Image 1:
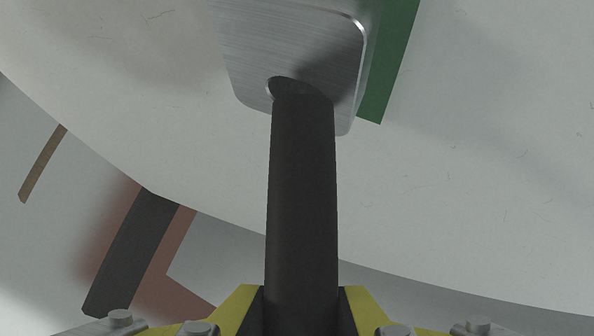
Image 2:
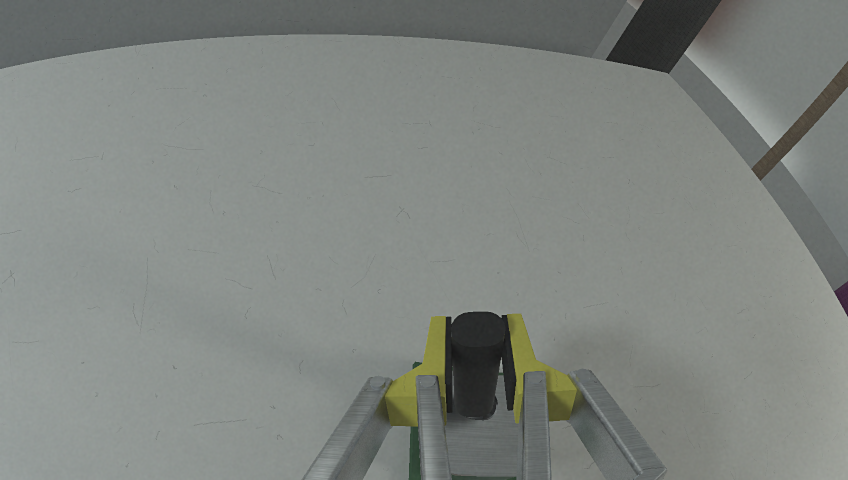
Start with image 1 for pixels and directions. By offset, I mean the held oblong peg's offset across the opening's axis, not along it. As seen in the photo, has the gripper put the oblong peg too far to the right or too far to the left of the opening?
It has put it too far to the right.
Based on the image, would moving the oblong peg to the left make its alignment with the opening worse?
No
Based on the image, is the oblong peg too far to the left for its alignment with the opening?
No
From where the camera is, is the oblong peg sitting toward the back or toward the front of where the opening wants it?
front
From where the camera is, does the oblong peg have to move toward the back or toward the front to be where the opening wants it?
back
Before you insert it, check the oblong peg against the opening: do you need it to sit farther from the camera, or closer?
Farther
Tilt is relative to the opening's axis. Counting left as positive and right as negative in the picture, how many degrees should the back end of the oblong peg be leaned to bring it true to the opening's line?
22°
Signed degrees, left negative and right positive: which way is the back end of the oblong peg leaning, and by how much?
+22°
